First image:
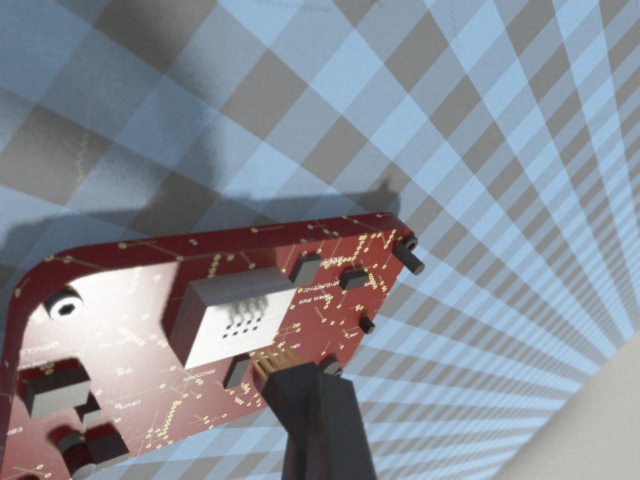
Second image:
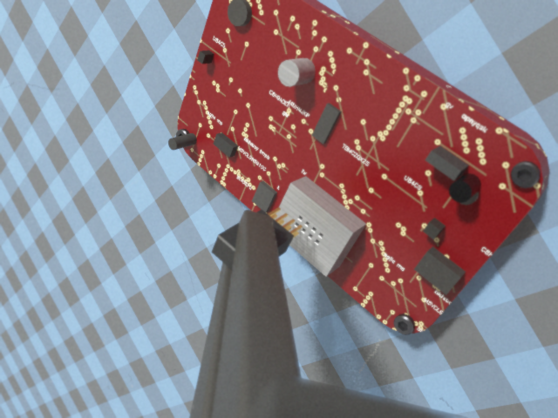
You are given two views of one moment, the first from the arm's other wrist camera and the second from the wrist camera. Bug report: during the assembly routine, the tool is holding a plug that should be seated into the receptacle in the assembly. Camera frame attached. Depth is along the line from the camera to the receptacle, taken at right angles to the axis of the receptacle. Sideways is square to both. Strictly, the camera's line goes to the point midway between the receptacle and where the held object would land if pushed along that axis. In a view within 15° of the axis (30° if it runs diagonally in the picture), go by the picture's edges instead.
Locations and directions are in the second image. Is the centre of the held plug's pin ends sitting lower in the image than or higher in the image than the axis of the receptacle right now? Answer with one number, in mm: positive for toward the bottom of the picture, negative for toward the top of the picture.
-4.8
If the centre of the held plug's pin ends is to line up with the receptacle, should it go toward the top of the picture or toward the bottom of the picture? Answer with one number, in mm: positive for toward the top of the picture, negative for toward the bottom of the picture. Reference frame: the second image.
-4.8
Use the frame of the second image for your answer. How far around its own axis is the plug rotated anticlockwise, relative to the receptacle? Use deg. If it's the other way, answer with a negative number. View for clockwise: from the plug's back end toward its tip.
-0.6
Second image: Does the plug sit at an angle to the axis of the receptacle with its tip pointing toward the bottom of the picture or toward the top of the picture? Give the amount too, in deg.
3.6 degrees up
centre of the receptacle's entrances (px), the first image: (242, 327)
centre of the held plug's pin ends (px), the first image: (269, 354)
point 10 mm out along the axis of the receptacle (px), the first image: (268, 363)
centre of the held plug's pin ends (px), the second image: (288, 221)
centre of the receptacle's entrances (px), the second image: (308, 230)
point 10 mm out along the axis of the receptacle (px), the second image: (287, 242)
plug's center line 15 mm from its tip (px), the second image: (254, 243)
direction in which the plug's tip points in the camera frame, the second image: [0.57, -0.35, 0.74]
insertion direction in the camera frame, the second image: [0.59, -0.29, 0.75]
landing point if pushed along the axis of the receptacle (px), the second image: (301, 214)
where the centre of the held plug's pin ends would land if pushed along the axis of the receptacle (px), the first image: (253, 332)
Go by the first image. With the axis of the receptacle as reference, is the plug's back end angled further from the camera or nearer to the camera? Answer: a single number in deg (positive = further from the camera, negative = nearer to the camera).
-3.7
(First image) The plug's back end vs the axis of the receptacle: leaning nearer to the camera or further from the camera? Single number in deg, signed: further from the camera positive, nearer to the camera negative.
-3.7
